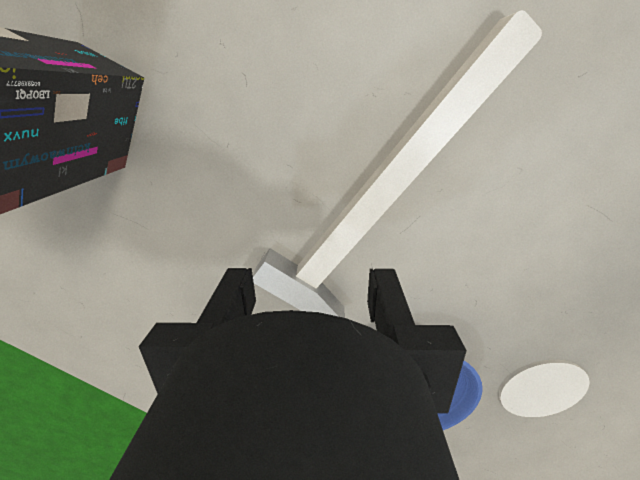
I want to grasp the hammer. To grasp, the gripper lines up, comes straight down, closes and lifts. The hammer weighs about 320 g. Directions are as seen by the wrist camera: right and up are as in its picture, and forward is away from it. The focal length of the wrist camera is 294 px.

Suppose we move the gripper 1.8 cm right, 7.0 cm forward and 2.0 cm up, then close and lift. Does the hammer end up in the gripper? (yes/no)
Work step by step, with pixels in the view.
Open fingertips: (296, 246) and (376, 246)
Their height above the table: 1.2 cm
Way in: clear.
The fingers overlap it by 0.5 cm from their tips.
Width at the pads: 4.1 cm
Once gripped, the pads press on it head-on.
Weight: about 320 g
Center of mass: (307, 272), 3.4 cm horizontally from the middle of where it's gripped
The pads can hold that.
Answer: yes

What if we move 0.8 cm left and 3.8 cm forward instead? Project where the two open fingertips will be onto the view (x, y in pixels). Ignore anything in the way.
(255, 276) and (347, 276)

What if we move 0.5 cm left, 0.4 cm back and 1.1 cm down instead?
(243, 307) and (359, 308)
